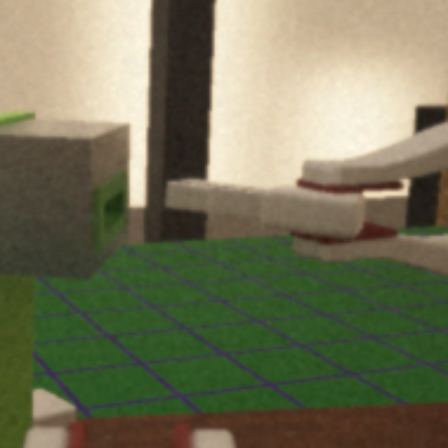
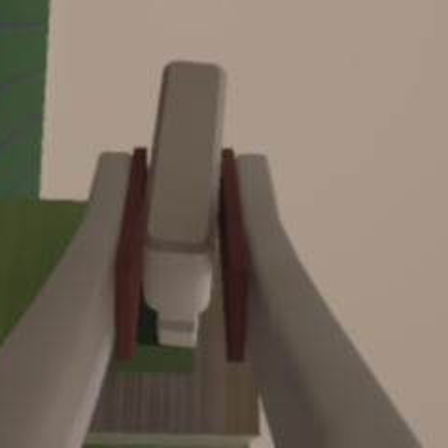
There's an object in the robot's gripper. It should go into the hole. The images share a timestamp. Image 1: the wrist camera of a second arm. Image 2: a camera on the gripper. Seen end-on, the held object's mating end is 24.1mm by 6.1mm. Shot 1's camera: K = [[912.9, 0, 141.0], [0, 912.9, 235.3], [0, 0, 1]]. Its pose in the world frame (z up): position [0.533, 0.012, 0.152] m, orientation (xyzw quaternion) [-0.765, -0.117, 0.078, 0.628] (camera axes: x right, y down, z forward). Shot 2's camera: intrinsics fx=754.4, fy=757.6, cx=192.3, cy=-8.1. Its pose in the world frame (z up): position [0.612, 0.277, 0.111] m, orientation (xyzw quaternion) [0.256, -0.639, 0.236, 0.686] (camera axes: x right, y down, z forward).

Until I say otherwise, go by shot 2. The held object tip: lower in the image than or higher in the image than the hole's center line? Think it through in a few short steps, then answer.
Tip at [183, 279], hole at [155, 275]
Gap along the axis ≈ 15.0 mm
Pushed straight in, it lands at [178, 299]
Its miss has a component of 24.2 px toward the bottom of the picture
Scale that way ≈ 5.5 px/mm
Offset = 24.2 / 5.5 = 4.4 mm
Final answer: Lower

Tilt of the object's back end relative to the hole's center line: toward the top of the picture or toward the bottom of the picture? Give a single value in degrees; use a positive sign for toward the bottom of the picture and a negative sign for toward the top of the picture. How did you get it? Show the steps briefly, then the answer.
Tip at [183, 279]
30 mm back along its center line: [185, 197]
If it were straight, that would be at [196, 225]
The difference has a component of 28.0 px toward the top of the picture
At about 6.98 px/mm, that's 28.0 / 6.98 = 4.0 mm
Its back end leans asin(4.0 / 30) = 8° that way, so its tip points toward the bottom of the picture
Final answer: -8

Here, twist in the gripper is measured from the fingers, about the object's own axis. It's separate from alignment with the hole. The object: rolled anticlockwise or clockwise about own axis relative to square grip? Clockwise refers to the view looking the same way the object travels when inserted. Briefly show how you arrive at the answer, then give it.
Across its tip, its midline runs from [166, 277] to [201, 281]
Square in the fingers, that would run from [166, 279] to [201, 279]
So it's rolled about 5° clockwise
Final answer: Clockwise

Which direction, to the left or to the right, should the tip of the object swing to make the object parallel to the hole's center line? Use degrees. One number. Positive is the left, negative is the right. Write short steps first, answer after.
Tip at [183, 279]
30 mm back along its center line: [185, 197]
If it were straight, that would be at [196, 225]
The difference has a component of 10.8 px to the left
At about 7.03 px/mm, that's 10.8 / 7.03 = 1.5 mm
Its back end leans asin(1.5 / 30) = 3° that way, so its tip points to the right
Final answer: +3

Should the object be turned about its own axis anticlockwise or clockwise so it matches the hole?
Anticlockwise
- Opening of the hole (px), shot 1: [114, 209]
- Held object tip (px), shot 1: [177, 192]
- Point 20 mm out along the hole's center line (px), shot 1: [195, 214]
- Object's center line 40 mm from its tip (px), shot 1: [341, 213]
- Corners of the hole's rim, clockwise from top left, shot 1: [104, 203], [124, 188], [123, 214], [103, 232]
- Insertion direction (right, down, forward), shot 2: [-0.07, 0.56, 0.82]
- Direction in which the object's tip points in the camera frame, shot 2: [-0.02, 0.67, 0.74]
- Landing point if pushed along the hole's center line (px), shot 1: [118, 189]

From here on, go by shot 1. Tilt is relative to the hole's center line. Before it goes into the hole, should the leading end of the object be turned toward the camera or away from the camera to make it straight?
toward

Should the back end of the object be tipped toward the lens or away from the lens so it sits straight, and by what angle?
Away from the lens, 7°

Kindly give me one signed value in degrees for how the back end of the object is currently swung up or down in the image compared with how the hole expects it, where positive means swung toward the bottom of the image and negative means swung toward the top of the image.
+4°

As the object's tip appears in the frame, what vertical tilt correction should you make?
Tip tilted down
